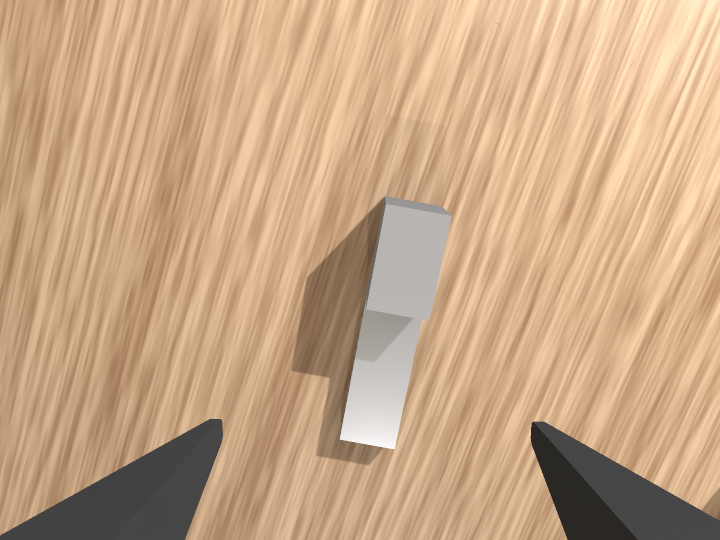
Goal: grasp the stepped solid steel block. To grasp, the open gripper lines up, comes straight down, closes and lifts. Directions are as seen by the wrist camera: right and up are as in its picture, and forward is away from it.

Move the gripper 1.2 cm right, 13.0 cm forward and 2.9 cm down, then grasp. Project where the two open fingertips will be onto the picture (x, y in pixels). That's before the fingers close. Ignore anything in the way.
[315, 418] and [474, 419]

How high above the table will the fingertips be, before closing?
1.9 cm

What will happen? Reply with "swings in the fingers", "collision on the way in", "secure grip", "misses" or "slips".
misses
